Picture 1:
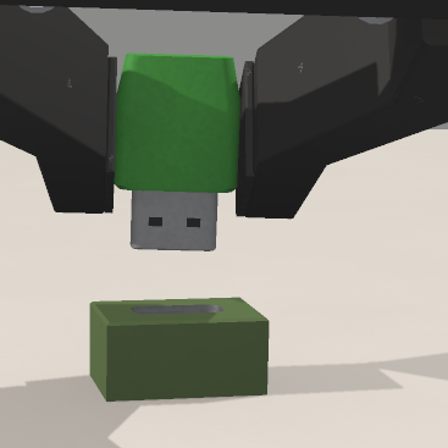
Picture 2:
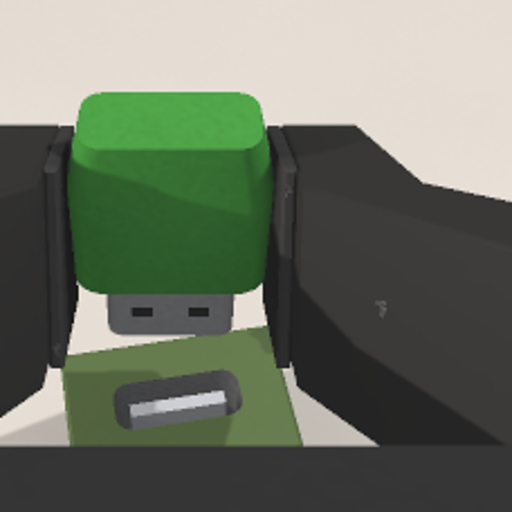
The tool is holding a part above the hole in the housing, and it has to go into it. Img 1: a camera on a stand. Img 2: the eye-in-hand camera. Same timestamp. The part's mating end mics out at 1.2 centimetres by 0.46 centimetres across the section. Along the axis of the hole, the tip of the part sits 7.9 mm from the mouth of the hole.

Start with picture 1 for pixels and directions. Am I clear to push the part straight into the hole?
Not yet. Twist the part 9° counterclockwise, as seen from its tail end. Shift the part 0.8 mm right and 4.2 mm to the near side. Then push it straight in.
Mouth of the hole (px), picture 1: [177, 309]
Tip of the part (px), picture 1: [172, 247]
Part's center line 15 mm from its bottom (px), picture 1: [176, 141]
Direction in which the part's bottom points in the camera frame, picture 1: [-0.03, 0.98, 0.20]
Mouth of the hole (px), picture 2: [177, 399]
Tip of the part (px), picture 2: [170, 317]
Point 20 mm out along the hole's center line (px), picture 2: [174, 274]
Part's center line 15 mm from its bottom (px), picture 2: [170, 216]
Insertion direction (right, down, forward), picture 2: [0.02, 0.69, 0.72]
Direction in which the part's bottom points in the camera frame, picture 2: [0.00, 0.69, 0.73]
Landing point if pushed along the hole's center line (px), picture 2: [171, 363]
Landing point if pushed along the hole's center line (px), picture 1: [172, 303]
